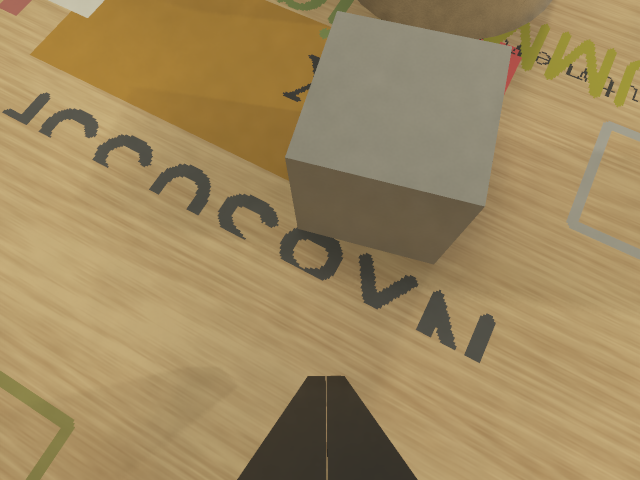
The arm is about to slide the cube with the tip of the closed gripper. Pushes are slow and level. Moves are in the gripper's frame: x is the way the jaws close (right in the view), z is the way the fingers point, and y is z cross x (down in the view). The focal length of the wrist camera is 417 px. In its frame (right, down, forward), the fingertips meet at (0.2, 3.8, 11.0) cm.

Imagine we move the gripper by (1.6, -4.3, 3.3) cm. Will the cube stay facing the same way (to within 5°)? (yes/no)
yes
